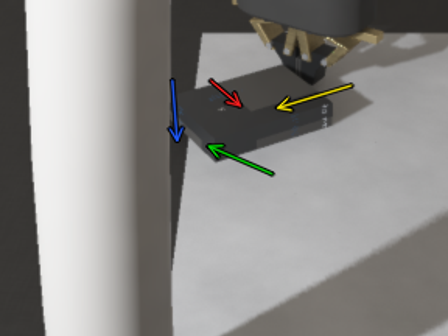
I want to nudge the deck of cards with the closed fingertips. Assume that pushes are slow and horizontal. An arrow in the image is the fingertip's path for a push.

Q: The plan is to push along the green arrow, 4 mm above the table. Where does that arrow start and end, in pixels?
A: From [272, 173] to [209, 146]

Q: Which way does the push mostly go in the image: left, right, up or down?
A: left

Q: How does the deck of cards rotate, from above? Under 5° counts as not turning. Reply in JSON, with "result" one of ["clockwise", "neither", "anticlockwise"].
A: {"result": "clockwise"}
